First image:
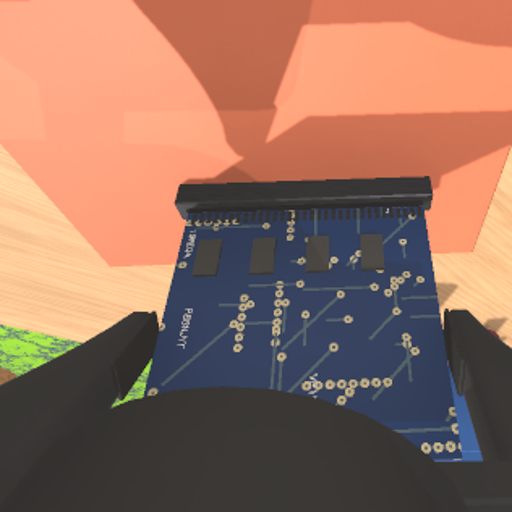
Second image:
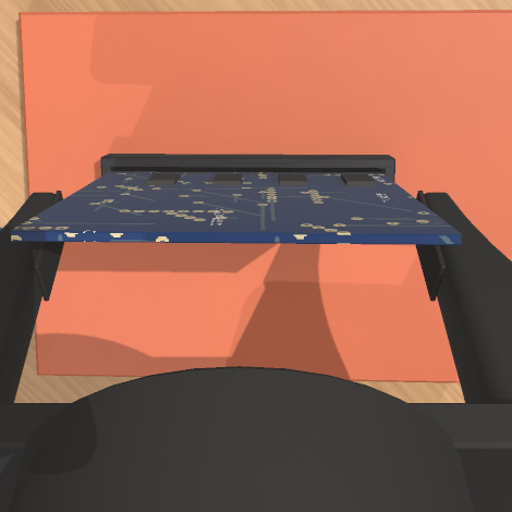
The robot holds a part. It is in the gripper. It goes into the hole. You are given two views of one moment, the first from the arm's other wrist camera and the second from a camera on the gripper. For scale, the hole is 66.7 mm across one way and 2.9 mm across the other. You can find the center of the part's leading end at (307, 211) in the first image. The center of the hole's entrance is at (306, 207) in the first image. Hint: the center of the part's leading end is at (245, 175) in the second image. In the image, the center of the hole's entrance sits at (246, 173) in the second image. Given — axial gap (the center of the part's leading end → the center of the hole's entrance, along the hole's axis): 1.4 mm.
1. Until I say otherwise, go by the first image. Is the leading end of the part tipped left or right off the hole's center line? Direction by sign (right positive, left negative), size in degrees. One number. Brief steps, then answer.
Leading end at (307, 211)
30 mm back along its center line: (303, 308)
If it were straight, that would be at (304, 308)
The difference has a component of 0.9 px left
At about 4.2 px/mm, that's 0.9 / 4.2 = 0.2 mm
Its tail end leans asin(0.2 / 30) = 0° that way
=> 0
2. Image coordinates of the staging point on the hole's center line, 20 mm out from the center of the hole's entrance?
(304, 268)
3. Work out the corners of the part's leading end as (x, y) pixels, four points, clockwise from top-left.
(192, 212), (419, 205), (418, 209), (194, 216)
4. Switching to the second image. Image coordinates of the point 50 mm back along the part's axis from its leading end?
(237, 218)
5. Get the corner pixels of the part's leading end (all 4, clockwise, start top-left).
(114, 171), (377, 172), (376, 179), (115, 178)
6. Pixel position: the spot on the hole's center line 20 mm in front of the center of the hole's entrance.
(243, 186)
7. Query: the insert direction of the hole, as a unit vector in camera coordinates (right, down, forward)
[0.04, -0.16, 0.99]
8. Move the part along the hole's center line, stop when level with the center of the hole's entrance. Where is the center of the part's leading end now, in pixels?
(245, 174)
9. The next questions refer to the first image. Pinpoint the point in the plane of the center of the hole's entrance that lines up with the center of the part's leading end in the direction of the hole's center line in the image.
(307, 207)
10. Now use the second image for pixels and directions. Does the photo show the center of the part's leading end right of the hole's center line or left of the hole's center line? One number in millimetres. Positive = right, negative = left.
-0.3
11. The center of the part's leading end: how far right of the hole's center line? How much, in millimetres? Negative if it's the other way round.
-0.3
